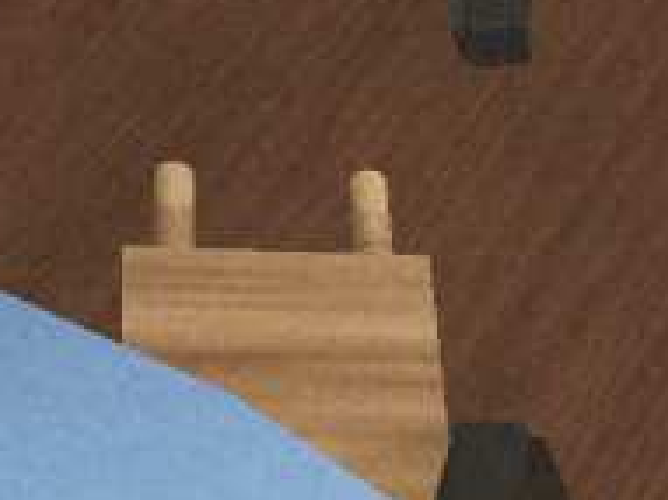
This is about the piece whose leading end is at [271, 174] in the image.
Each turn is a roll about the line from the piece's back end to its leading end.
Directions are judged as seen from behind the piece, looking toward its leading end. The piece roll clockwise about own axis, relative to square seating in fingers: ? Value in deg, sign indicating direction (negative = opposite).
11
